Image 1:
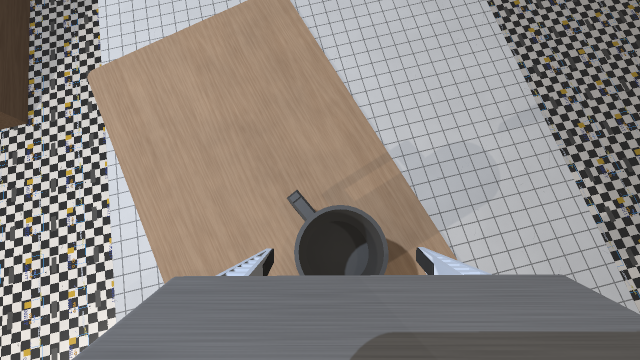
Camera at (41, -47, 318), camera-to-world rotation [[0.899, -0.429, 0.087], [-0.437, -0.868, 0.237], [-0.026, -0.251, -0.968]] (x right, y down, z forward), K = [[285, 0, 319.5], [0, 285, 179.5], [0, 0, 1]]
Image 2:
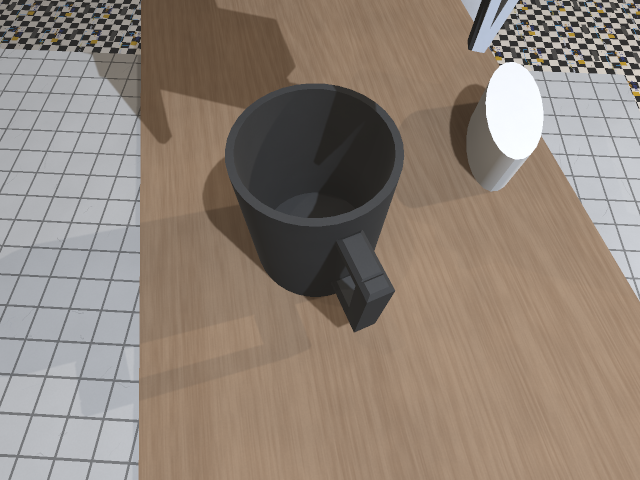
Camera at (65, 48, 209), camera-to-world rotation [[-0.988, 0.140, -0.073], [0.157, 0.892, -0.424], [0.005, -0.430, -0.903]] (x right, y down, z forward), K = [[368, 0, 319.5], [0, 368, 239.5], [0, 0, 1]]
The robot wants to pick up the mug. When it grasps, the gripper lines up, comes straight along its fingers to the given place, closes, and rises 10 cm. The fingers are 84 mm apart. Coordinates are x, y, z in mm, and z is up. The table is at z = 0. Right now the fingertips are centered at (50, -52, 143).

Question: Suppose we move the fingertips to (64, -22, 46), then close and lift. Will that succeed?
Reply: Yes
